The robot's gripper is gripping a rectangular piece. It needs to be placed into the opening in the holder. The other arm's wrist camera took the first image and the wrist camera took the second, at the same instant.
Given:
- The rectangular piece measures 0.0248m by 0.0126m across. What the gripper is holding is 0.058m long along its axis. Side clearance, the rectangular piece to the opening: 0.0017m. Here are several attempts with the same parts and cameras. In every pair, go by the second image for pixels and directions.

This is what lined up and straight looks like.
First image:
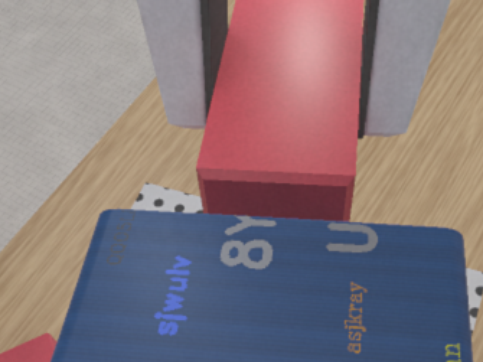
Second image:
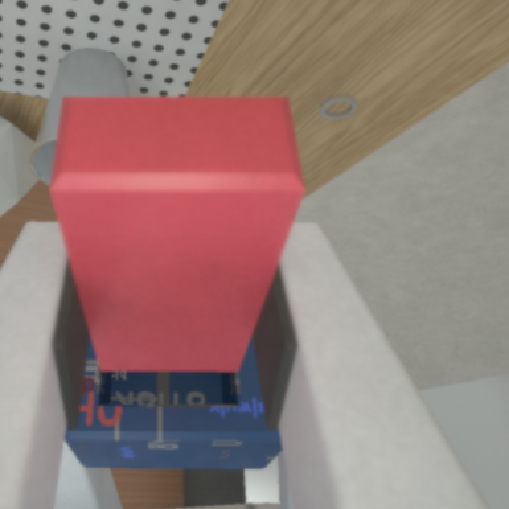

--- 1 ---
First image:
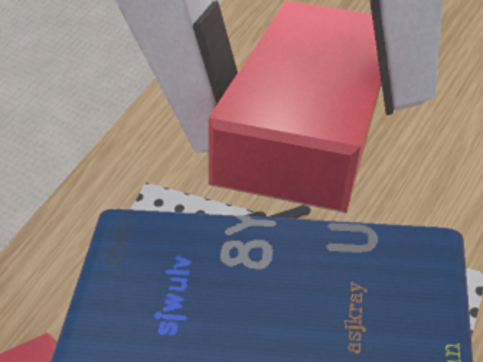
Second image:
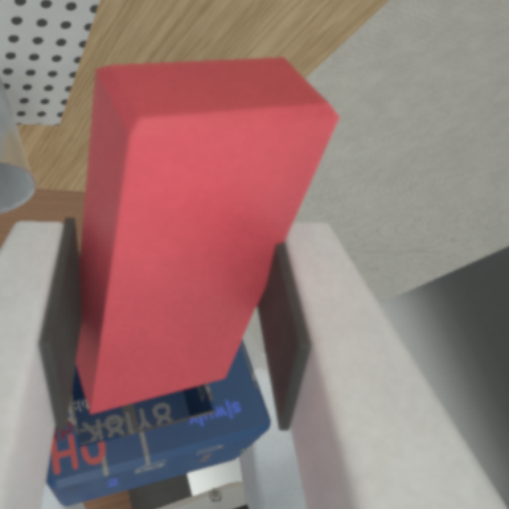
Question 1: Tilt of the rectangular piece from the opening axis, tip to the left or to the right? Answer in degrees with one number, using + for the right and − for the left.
-2

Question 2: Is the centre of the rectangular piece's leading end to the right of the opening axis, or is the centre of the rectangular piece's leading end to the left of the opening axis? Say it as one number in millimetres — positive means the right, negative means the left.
0.8

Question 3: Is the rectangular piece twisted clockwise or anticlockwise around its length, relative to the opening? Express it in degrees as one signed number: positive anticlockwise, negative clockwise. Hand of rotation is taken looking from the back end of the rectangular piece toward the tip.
4

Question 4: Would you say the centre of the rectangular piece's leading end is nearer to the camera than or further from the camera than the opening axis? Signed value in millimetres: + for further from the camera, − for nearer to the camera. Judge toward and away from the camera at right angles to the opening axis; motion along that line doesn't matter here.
-1.8

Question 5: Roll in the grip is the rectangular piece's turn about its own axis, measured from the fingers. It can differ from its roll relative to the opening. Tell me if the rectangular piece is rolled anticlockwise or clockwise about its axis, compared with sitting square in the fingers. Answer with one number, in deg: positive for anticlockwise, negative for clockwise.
20

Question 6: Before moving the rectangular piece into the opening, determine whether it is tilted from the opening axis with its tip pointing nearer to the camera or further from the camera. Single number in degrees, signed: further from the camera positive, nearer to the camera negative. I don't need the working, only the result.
-14
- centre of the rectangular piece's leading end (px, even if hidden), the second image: (147, 366)
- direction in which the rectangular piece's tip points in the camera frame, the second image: [-0.15, 0.73, 0.66]

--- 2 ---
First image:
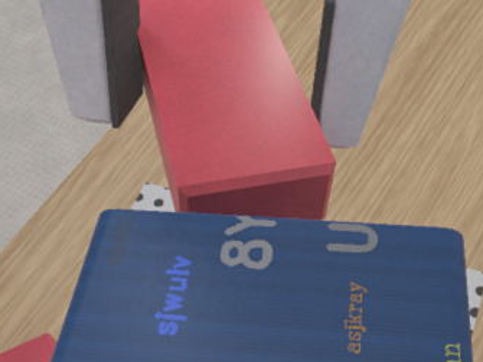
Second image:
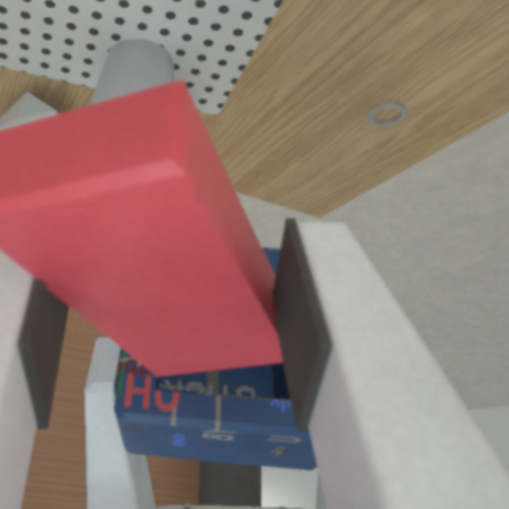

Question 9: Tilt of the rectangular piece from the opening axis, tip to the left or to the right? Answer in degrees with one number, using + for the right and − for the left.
20

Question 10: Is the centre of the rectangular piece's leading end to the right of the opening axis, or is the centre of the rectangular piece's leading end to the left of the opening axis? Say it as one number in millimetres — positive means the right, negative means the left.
-1.9

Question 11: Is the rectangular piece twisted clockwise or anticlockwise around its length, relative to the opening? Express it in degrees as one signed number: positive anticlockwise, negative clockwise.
5

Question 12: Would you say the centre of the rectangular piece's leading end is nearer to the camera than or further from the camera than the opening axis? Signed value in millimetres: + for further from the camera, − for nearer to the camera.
-1.9

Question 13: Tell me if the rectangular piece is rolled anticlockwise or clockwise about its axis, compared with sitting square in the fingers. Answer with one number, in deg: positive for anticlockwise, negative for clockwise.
0
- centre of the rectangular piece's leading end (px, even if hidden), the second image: (221, 337)
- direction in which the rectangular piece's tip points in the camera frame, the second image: [0.36, 0.53, 0.76]
